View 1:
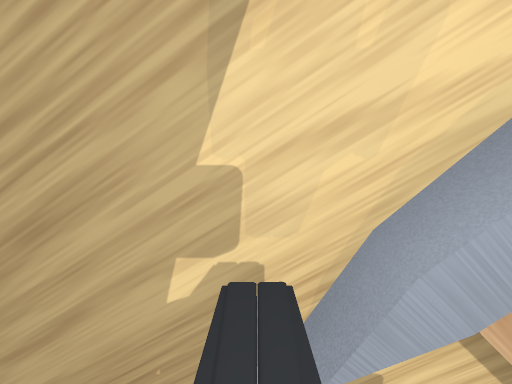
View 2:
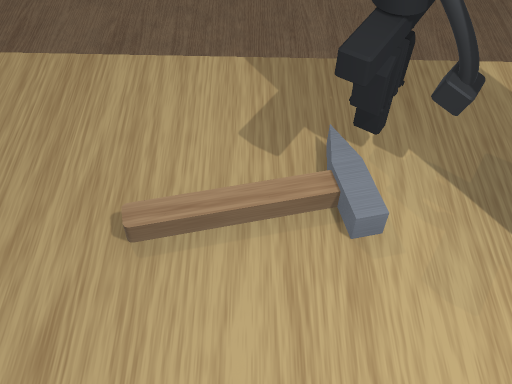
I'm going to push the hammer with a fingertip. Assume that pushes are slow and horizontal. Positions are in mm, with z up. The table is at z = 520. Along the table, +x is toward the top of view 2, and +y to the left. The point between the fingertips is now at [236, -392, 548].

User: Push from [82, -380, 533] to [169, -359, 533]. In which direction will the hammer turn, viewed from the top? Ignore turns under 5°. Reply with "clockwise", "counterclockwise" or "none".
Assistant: none
